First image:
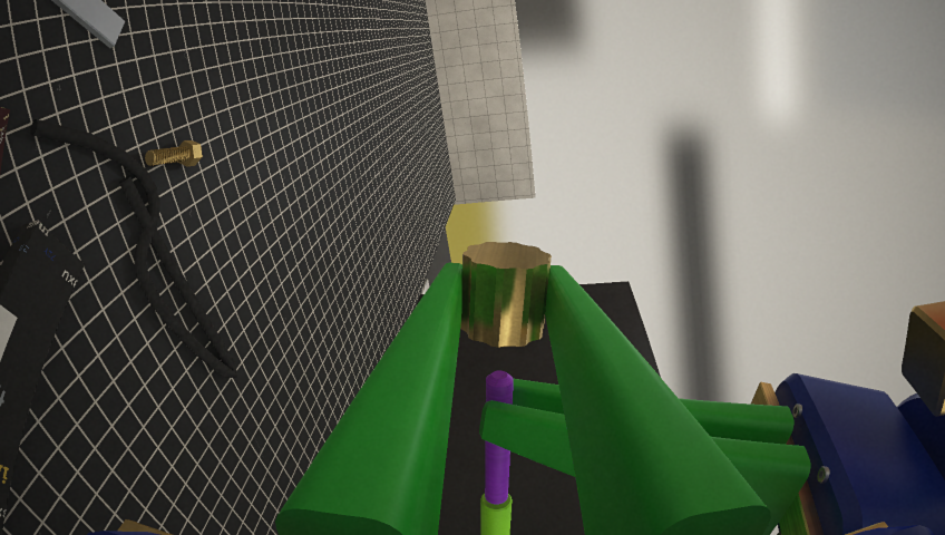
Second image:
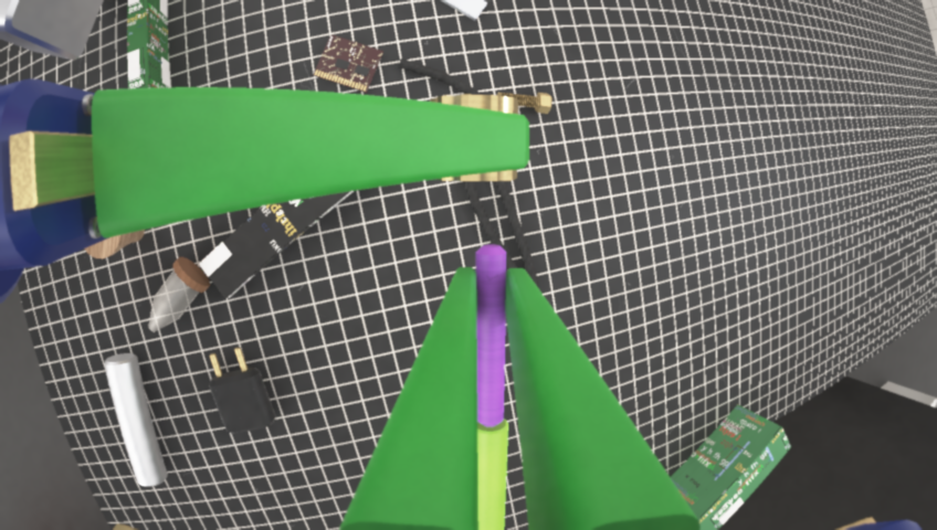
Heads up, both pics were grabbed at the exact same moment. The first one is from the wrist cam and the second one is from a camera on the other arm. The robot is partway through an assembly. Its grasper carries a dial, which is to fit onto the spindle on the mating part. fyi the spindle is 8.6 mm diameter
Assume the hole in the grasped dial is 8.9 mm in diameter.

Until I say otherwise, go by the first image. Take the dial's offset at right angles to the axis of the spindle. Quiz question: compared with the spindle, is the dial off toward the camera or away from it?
Toward it

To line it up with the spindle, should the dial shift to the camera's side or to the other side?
the other side

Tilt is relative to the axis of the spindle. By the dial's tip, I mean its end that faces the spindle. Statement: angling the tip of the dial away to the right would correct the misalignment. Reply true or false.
true
